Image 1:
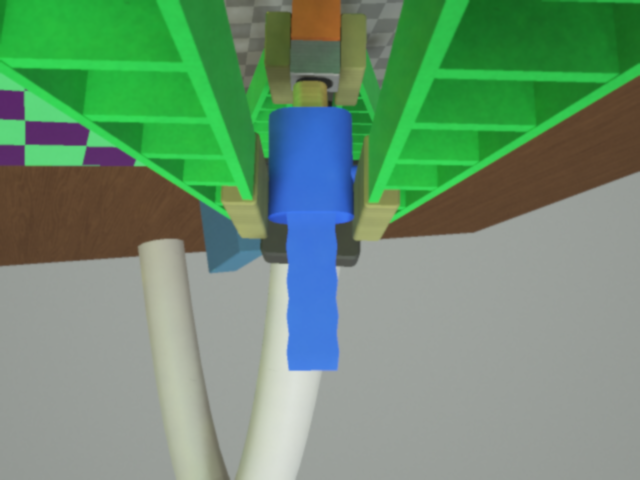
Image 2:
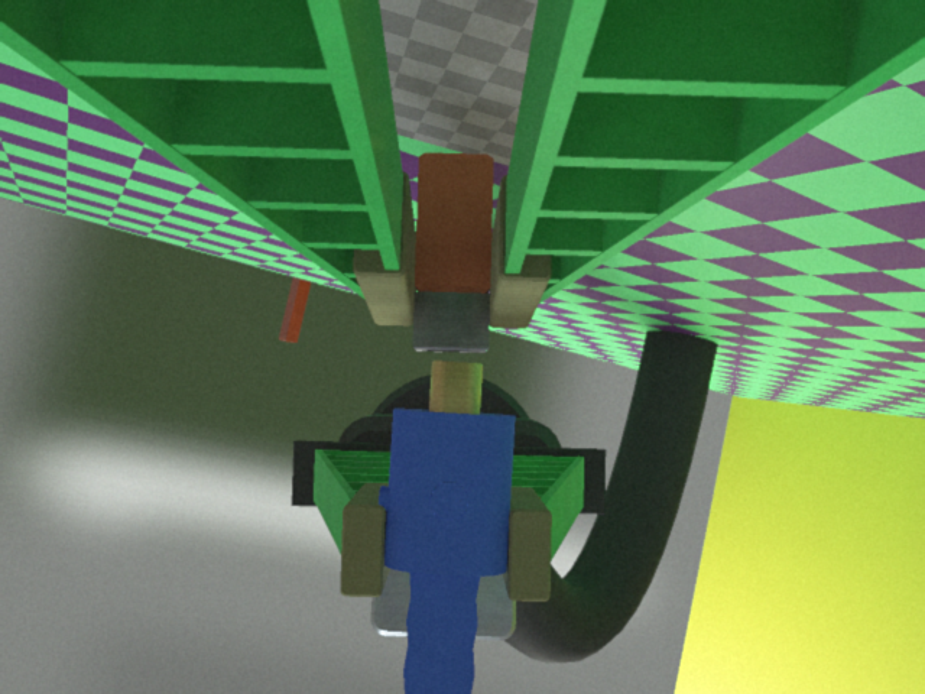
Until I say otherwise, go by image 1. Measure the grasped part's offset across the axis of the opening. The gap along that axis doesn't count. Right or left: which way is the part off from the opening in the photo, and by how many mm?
Left, 1 mm

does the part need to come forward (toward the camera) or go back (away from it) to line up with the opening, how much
back, 2 mm

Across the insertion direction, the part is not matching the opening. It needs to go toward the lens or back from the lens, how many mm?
Back from the lens, 2 mm.

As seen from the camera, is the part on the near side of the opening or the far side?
near

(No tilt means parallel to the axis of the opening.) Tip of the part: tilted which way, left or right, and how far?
2° to the left

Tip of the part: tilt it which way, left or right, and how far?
2° to the right

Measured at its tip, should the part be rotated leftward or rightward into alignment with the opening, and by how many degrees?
Rightward, 2°
